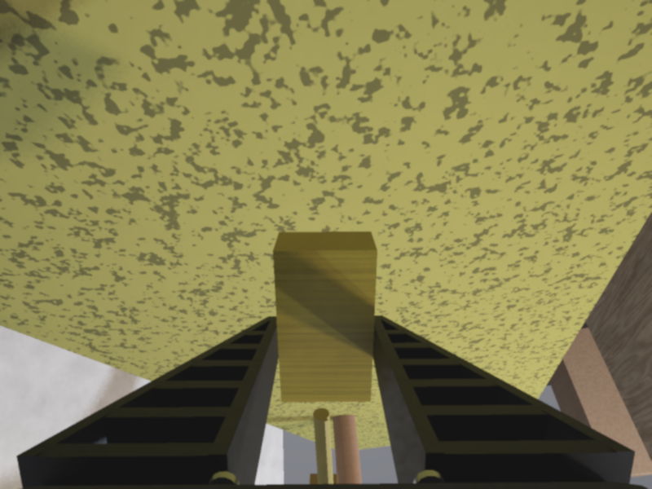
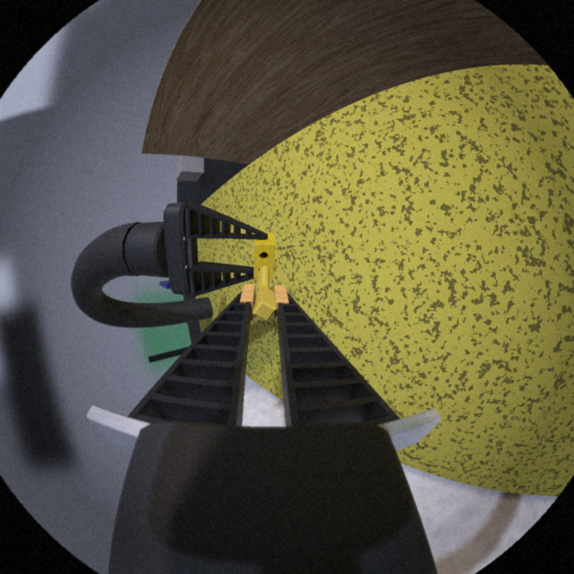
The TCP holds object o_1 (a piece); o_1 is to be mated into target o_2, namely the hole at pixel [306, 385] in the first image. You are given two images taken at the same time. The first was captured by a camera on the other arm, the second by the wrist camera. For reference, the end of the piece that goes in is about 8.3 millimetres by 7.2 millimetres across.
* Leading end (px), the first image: (321, 413)
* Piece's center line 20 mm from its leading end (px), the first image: (323, 448)
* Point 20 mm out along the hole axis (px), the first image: (307, 422)
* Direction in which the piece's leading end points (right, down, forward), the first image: [-0.05, -0.93, -0.36]
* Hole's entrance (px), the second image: (263, 269)
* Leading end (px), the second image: (265, 269)
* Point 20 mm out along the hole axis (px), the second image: (263, 276)
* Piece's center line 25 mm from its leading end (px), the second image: (264, 278)
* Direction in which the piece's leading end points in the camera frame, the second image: [-0.09, -0.37, 0.92]
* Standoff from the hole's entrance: 17 mm
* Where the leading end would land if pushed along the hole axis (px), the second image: (265, 263)
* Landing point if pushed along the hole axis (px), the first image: (320, 382)
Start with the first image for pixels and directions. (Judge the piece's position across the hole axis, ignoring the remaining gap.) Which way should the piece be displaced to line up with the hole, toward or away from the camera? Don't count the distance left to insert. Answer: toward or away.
toward
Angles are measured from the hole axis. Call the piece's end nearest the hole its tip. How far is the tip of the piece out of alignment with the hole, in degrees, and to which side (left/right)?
2.4 degrees, left
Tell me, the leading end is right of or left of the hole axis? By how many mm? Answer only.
Right, 6 mm
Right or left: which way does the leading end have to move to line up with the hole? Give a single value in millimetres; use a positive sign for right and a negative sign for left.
-6
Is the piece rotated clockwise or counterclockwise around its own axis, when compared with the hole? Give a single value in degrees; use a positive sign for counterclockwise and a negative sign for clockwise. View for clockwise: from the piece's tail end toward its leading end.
-30.4
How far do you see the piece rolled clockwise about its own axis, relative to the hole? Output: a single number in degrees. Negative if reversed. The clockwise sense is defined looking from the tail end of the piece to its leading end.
30.4
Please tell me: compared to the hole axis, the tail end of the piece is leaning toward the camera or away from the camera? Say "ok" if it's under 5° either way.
ok
